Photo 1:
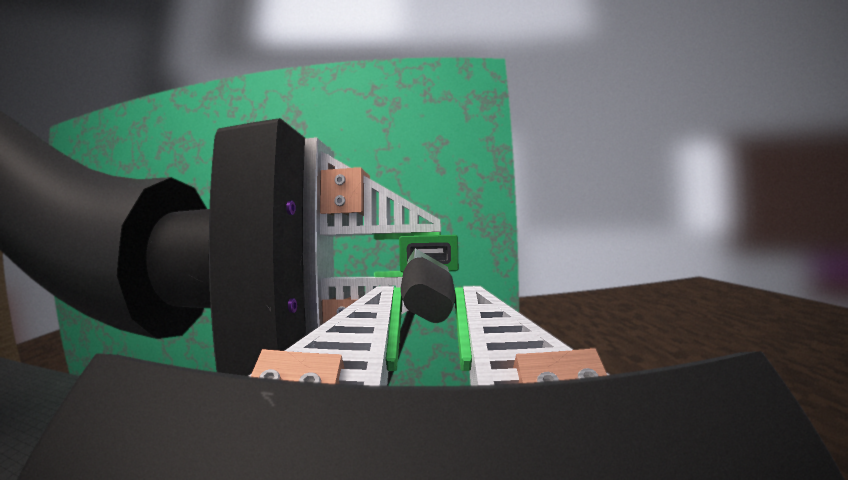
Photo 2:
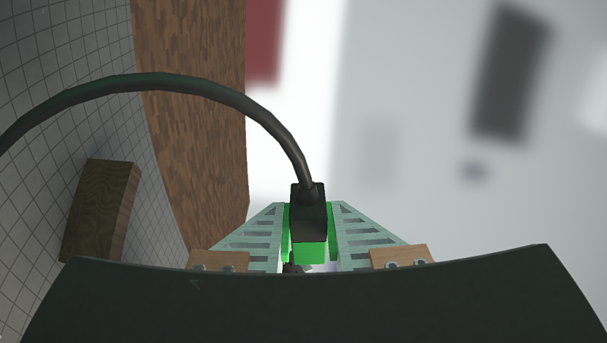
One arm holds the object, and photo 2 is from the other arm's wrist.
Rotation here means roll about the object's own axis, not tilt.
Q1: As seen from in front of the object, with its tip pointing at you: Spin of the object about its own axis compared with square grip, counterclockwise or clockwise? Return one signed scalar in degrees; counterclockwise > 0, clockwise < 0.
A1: 31
